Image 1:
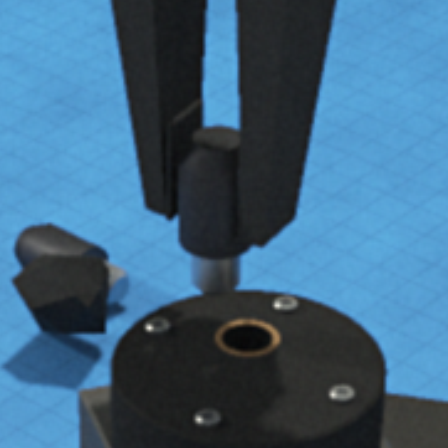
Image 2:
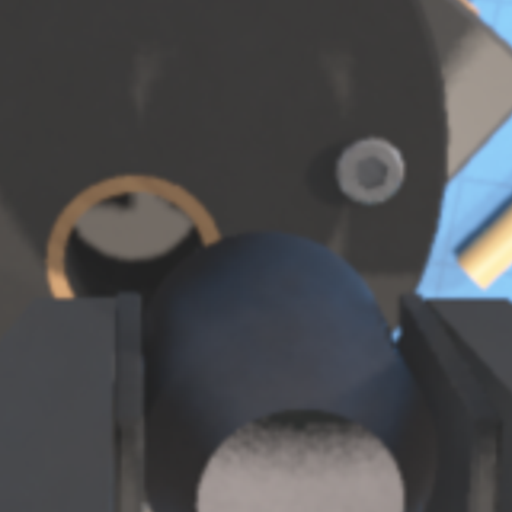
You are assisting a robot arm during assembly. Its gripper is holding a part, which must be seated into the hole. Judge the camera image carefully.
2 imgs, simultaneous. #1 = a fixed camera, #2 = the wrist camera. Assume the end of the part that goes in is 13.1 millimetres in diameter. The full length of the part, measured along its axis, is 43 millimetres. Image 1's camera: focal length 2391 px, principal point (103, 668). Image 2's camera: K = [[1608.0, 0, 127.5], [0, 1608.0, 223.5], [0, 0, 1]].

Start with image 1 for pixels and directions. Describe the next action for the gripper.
Shift the part 8.6 mm to the right and 4.9 mm toward the viewer. Then slide it straight in.
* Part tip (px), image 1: (215, 286)
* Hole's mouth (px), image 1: (247, 338)
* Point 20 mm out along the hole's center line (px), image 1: (249, 272)
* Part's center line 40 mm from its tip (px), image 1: (218, 149)
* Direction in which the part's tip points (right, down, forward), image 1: [0.01, 0.75, 0.66]
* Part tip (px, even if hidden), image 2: (248, 298)
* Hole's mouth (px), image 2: (134, 261)
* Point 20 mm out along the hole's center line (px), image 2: (135, 326)
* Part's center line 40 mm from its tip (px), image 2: (295, 484)
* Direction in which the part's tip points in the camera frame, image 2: [0.00, -0.25, 0.97]
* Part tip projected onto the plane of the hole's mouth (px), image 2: (238, 259)
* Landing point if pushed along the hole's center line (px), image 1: (214, 327)
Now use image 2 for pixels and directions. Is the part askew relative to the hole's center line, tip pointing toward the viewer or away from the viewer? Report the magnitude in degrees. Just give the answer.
0 degrees
